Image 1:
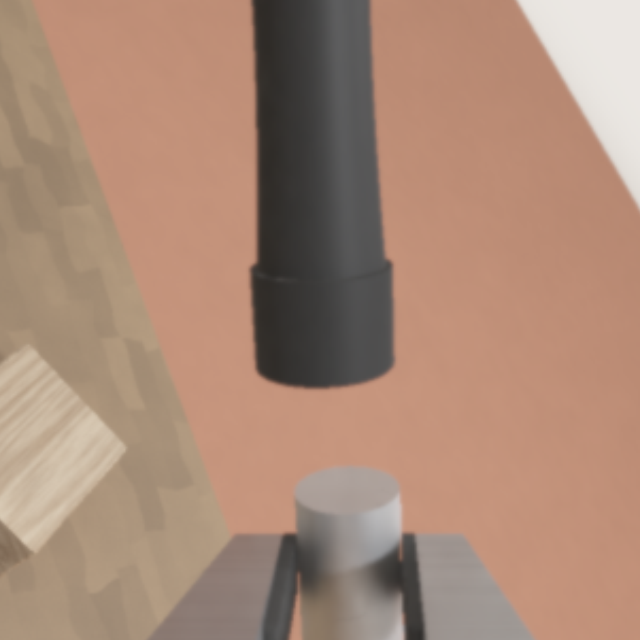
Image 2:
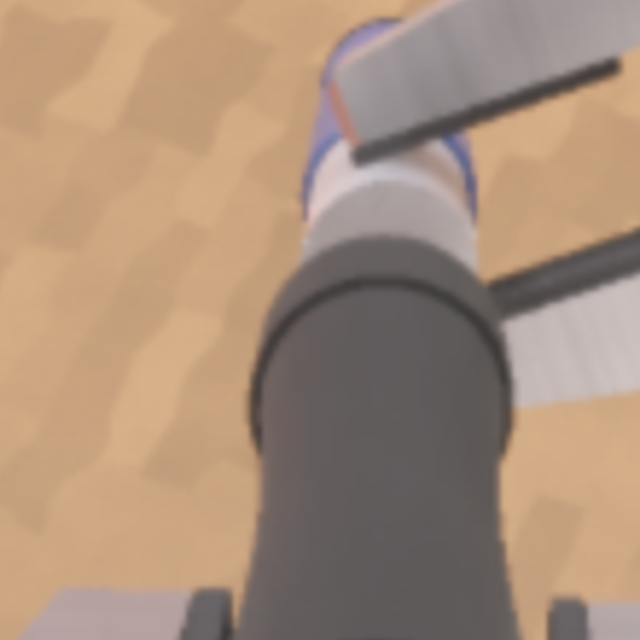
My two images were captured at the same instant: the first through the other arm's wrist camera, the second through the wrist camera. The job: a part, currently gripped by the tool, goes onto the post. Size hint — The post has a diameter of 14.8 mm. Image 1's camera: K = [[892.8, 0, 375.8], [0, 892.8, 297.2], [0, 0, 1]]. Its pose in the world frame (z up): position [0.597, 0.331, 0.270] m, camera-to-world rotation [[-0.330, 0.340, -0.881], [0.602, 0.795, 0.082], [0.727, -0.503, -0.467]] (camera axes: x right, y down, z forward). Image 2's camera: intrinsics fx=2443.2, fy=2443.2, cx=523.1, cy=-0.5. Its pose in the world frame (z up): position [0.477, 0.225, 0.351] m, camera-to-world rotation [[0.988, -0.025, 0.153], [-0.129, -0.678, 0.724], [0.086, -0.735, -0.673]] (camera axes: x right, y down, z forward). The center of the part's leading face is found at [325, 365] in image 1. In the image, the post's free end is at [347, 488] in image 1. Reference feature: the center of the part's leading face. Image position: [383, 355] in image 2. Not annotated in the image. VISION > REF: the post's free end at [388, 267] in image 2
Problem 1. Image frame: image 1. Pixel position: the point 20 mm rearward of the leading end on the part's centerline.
[319, 221]
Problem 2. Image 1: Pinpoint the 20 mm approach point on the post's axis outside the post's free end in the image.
[342, 353]
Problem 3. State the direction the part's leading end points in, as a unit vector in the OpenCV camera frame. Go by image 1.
[0.02, 0.97, 0.25]
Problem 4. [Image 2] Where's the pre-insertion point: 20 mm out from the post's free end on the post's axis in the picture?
[388, 326]
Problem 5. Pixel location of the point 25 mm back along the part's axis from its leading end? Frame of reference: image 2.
[381, 452]
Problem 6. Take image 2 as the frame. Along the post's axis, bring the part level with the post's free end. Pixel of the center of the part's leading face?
[384, 299]
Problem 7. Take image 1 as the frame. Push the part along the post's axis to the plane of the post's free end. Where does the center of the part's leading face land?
[330, 484]
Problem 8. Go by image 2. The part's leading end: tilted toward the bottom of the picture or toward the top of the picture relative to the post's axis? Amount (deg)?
0°
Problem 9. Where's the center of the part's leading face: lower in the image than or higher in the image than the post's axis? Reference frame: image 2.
lower
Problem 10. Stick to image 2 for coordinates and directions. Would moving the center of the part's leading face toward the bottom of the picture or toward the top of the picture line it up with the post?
up
